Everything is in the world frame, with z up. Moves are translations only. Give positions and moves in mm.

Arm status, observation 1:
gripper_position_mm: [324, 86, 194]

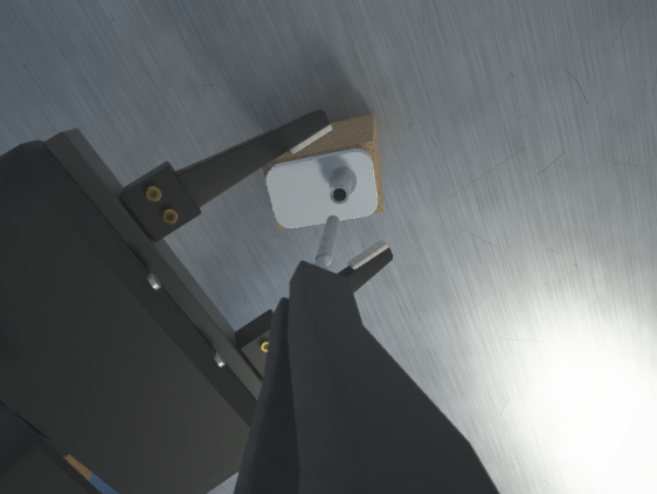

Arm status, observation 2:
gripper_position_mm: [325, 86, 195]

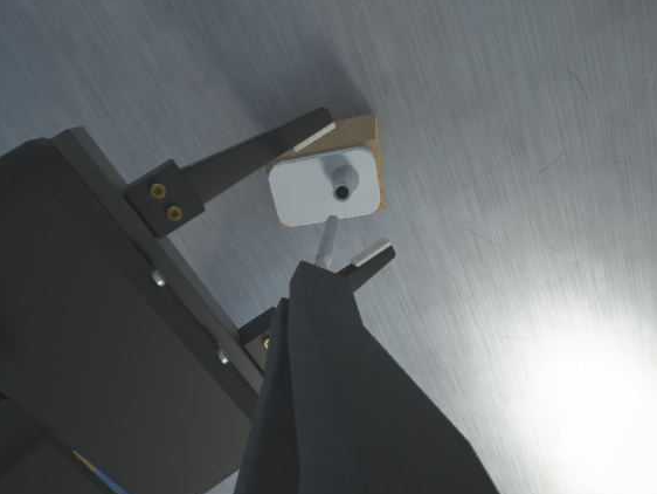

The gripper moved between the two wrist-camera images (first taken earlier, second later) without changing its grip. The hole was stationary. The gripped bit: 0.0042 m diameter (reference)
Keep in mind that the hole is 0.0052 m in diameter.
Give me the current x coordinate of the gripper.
325 mm

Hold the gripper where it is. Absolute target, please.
[325, 86, 195]
